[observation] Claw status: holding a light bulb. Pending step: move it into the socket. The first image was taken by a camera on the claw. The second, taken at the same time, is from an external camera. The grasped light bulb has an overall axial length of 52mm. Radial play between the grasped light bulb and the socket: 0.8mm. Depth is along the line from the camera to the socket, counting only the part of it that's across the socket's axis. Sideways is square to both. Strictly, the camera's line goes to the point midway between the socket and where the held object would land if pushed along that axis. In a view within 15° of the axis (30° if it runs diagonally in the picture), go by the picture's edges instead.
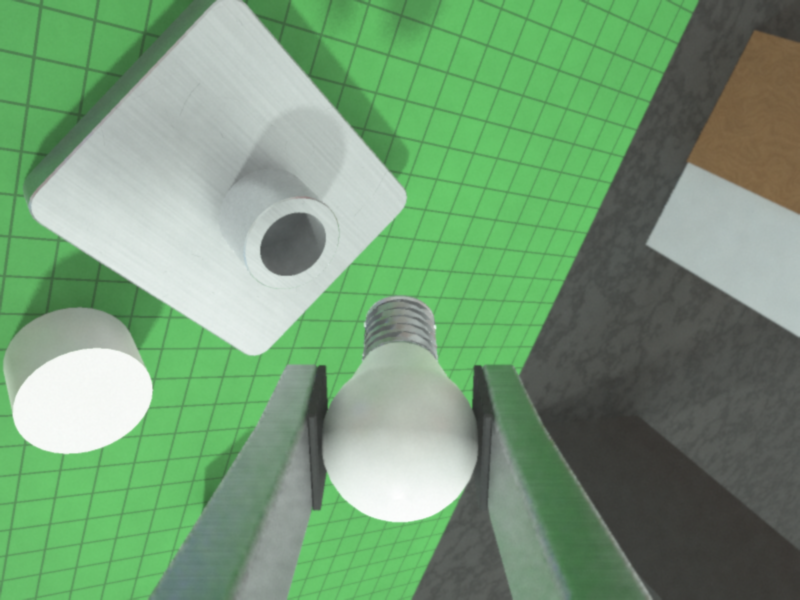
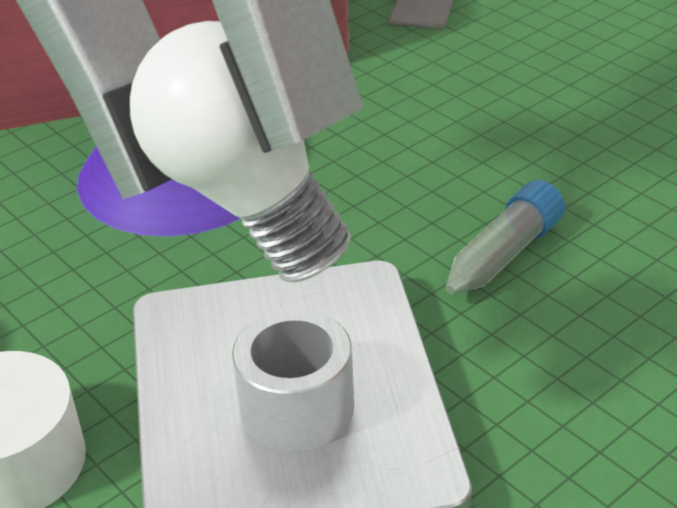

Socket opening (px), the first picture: [293, 244]
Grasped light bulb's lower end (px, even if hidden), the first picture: [399, 320]
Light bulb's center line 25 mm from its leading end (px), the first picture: [399, 398]
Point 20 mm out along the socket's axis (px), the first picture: [327, 282]
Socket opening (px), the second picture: [291, 348]
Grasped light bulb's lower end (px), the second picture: [316, 256]
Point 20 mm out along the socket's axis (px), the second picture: [285, 280]
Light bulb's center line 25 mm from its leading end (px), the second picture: [248, 155]
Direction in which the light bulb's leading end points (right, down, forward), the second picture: [0.51, 0.76, 0.39]
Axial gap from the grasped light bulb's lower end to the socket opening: 35 mm
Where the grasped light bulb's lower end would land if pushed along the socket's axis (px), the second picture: [324, 381]
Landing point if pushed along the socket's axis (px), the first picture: [334, 252]
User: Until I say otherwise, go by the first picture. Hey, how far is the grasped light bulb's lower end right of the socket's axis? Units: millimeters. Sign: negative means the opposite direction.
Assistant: 6
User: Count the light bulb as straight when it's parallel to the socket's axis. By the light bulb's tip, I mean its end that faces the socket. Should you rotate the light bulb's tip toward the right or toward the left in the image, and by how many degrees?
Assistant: Toward the left, 27.2°
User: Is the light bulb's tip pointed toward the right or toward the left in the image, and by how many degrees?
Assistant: Toward the right, 27.2°
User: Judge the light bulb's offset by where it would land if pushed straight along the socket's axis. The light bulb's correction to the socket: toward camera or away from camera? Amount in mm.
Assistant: Toward camera, 11 mm.
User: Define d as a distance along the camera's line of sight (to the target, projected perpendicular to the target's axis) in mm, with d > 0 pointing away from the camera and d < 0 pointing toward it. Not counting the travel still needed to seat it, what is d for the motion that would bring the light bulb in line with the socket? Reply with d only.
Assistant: -11
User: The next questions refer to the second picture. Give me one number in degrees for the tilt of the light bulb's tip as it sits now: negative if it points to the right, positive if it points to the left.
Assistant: -27.5°
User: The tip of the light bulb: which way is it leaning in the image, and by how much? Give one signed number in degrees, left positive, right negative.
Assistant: -27.5°
